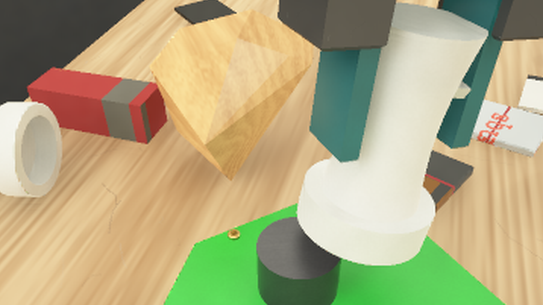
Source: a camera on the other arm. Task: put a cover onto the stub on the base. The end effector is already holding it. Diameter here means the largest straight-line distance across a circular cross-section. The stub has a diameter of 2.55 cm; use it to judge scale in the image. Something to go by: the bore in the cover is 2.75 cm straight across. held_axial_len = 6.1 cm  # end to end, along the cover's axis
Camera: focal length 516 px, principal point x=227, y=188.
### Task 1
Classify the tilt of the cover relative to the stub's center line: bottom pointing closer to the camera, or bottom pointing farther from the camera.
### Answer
closer

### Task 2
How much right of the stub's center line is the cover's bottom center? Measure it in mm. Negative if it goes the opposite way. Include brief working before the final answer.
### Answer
Bottom at x=358, y=223, stub at x=298, y=246
Gap along the axis ≈ 4.4 mm
Pushed straight on, it lands at x=357, y=233
Its miss has a component of 56.7 px right
Scale that way ≈ 3.39 px/mm
Offset = 56.7 / 3.39 = 16.7 mm
Final answer: 16.7

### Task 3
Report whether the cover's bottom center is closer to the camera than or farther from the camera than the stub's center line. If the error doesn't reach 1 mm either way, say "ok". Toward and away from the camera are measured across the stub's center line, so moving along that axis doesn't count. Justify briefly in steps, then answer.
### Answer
Bottom at x=358, y=223, stub at x=298, y=246
Gap along the axis ≈ 4.4 mm
Pushed straight on, it lands at x=357, y=233
Its miss has a component of 19.1 px farther from the camera
Scale that way ≈ 2.39 px/mm
Offset = 19.1 / 2.39 = 8.0 mm
Final answer: farther

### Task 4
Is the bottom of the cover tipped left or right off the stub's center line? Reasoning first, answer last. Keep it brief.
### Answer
Bottom at x=358, y=223
50 mm back along its center line: x=411, y=62
If it were straight, that would be at x=380, y=70
The difference has a component of 32.7 px right
At about 4.35 px/mm, that's 32.7 / 4.35 = 7.5 mm
Its back end leans asin(7.5 / 50) = 9° that way, so its bottom points left
Final answer: left

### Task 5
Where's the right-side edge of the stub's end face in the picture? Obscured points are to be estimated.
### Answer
x=342, y=251

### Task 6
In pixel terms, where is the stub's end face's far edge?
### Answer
x=303, y=216

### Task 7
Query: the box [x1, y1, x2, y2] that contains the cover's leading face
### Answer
[296, 187, 422, 266]

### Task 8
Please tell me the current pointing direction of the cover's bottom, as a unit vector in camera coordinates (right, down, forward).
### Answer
[-0.12, 0.82, 0.56]
